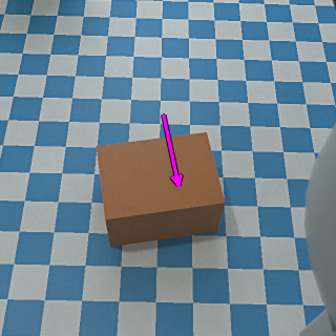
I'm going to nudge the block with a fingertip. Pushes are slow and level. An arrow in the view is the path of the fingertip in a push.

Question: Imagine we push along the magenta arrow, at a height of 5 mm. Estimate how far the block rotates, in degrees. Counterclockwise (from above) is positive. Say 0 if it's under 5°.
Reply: -29
